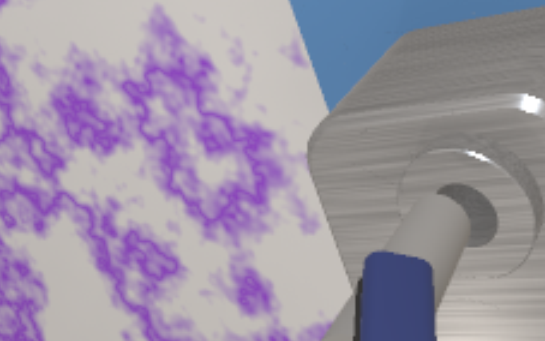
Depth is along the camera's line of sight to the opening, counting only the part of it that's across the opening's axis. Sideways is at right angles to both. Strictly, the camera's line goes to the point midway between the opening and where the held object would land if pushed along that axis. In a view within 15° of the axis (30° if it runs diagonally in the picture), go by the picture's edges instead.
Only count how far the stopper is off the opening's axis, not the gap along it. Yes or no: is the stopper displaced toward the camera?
Yes
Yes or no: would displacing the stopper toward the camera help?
No
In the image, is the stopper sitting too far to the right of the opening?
No
